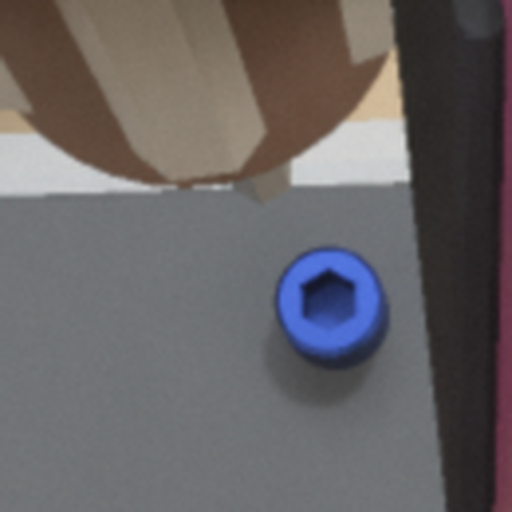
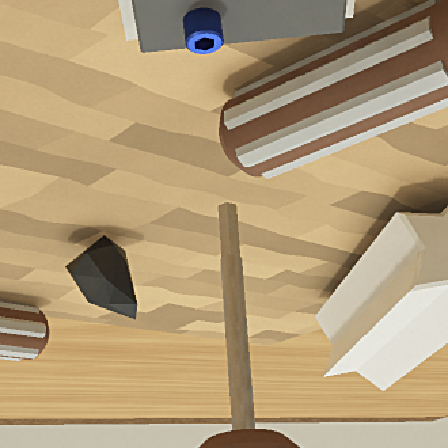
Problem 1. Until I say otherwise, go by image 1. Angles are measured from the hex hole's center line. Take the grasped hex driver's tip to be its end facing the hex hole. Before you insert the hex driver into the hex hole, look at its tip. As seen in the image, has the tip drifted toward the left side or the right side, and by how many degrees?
The left side, 2 degrees
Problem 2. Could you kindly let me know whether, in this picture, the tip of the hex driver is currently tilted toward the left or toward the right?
The tip is tilted toward the left.
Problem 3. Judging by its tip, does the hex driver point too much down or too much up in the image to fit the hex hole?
up
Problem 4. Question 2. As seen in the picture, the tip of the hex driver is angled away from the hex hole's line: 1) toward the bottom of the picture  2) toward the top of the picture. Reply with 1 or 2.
2
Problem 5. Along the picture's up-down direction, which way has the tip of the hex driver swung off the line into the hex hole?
Upward
